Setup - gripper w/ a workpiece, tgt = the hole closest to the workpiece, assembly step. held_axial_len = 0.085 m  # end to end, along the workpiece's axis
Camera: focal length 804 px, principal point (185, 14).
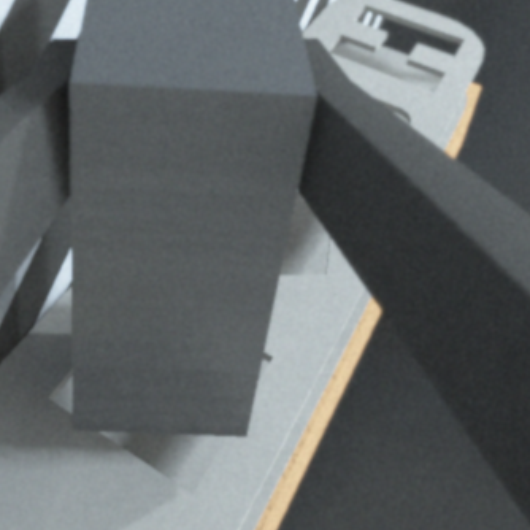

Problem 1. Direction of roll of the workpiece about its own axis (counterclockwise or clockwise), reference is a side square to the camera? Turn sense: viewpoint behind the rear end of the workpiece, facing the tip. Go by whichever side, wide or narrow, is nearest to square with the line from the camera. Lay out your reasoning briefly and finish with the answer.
Across its tip, its midline runs from (81, 352) to (241, 358)
Square to the camera, that would run from (82, 347) to (241, 363)
So it's rolled about 4° counterclockwise
Answer: counterclockwise
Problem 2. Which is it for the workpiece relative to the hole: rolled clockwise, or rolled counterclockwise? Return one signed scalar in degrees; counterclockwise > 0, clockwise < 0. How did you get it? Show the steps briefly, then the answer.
Across its tip, its midline runs from (81, 352) to (241, 358)
Matched to the hole, that would run from (96, 316) to (231, 397)
So it's rolled about 31° counterclockwise
Answer: 31
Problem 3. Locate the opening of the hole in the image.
(164, 376)
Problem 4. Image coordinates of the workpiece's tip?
(161, 355)
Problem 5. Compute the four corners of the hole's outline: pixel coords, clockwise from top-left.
(142, 283), (273, 357), (192, 494), (48, 397)
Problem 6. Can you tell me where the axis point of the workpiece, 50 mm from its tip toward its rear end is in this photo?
(177, 185)
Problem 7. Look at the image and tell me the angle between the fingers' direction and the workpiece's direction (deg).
76°
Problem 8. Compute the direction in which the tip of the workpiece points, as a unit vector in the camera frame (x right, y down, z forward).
[-0.07, 0.84, 0.54]
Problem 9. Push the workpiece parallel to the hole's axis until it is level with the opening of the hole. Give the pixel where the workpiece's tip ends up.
(159, 375)
